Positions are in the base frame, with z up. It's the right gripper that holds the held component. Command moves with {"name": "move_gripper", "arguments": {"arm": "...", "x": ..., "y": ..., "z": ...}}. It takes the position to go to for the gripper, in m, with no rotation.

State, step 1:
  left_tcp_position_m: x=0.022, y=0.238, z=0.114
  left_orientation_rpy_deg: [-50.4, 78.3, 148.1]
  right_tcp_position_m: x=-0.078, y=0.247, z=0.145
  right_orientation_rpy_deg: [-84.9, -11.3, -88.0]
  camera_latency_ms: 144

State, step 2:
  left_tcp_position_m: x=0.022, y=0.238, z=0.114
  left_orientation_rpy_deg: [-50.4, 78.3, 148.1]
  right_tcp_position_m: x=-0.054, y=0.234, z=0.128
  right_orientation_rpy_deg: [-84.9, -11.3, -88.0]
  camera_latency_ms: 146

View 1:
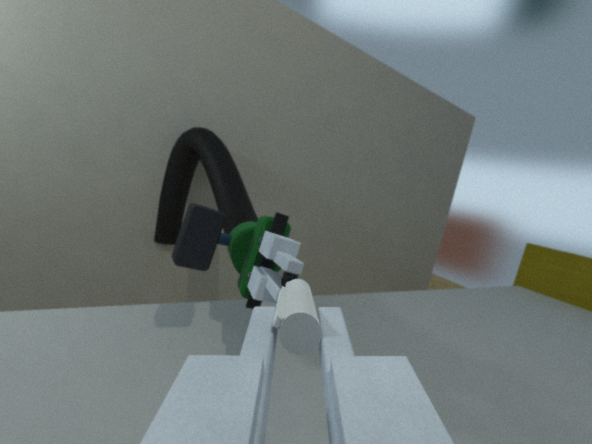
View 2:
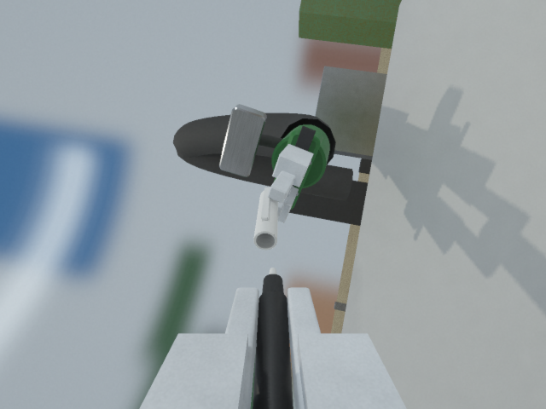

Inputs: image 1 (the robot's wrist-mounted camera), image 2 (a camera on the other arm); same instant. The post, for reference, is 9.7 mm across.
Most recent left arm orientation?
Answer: [-50.4, 78.3, 148.1]

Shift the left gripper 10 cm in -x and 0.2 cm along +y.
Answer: {"name": "move_gripper", "arguments": {"arm": "left", "x": -0.078, "y": 0.240, "z": 0.114}}
